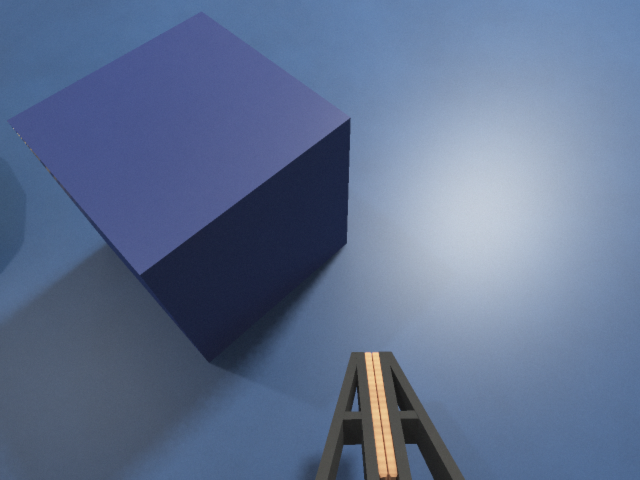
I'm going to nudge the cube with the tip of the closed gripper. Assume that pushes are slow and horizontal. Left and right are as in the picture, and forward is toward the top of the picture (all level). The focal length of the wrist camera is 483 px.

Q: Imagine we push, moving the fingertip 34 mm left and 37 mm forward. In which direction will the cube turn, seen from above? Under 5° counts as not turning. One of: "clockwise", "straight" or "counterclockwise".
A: straight

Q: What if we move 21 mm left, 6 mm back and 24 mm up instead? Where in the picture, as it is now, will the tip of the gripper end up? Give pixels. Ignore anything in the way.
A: (285, 360)

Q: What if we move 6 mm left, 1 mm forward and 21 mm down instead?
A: (346, 379)
